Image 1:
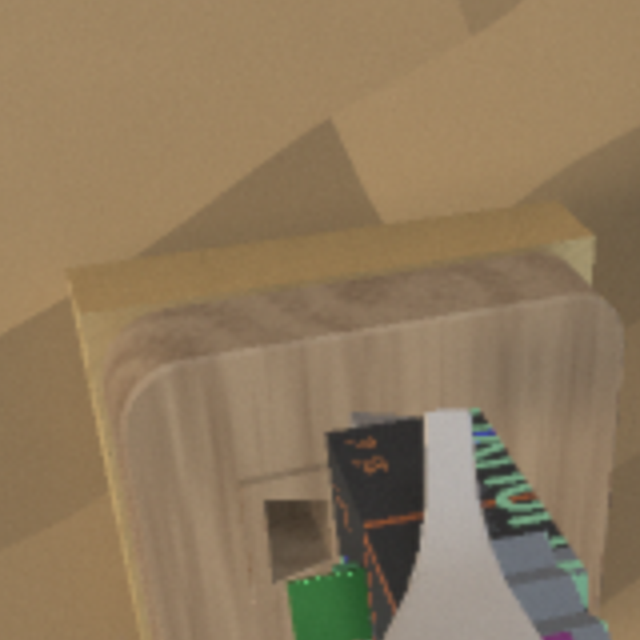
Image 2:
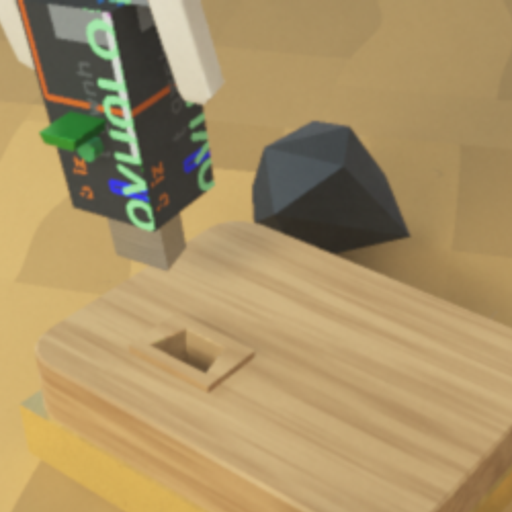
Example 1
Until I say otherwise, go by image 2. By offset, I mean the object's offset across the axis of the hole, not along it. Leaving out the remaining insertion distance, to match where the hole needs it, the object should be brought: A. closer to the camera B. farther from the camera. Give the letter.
A
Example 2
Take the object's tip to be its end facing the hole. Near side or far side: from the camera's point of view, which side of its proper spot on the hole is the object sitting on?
Far side
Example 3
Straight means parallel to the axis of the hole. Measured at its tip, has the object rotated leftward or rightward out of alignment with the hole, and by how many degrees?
Rightward, 8°
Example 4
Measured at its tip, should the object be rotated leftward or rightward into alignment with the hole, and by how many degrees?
Leftward, 8°
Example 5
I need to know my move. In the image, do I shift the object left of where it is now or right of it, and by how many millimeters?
Right of it, 7 mm
